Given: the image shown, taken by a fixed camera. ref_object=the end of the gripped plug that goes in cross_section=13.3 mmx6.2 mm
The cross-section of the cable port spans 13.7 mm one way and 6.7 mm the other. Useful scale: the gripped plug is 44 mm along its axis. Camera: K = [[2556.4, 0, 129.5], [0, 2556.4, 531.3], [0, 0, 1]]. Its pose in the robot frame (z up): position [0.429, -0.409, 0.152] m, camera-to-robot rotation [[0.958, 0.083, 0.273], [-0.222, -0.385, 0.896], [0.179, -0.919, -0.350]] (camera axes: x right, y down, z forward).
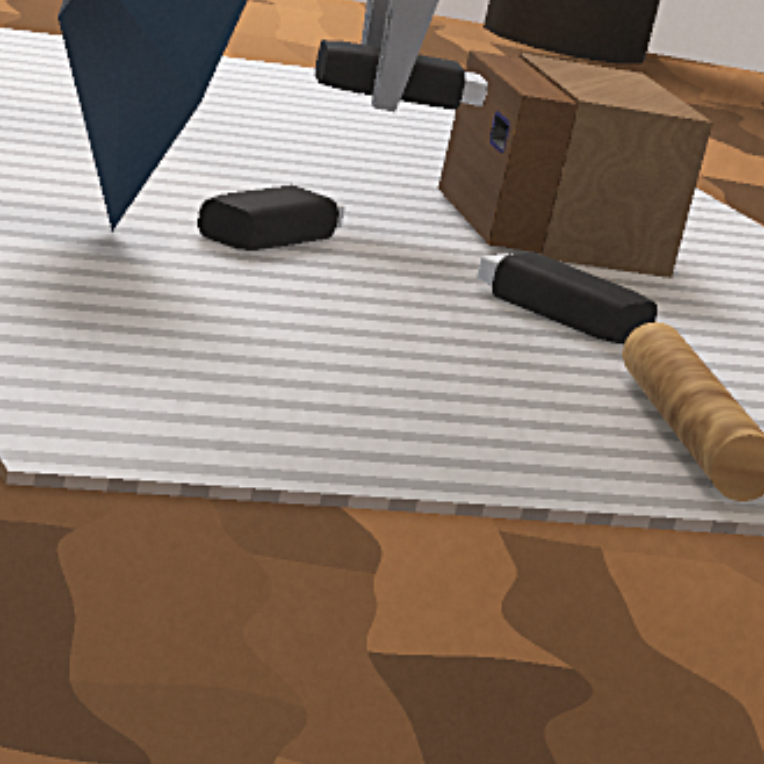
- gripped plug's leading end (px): (481, 90)
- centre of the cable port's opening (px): (499, 132)
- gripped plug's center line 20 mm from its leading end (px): (408, 77)
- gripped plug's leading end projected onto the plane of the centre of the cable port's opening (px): (505, 94)
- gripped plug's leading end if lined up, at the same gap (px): (475, 128)
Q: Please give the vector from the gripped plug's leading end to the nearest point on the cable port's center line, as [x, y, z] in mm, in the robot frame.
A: [-0.3, -2.8, -9.7]
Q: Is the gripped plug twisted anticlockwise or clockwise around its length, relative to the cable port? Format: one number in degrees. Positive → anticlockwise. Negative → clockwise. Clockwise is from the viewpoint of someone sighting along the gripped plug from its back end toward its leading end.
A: 0.0
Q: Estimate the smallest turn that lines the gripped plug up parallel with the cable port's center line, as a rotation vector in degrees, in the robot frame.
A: [0, 0, 4]
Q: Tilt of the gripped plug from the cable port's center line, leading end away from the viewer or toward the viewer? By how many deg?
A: toward, 3.8°
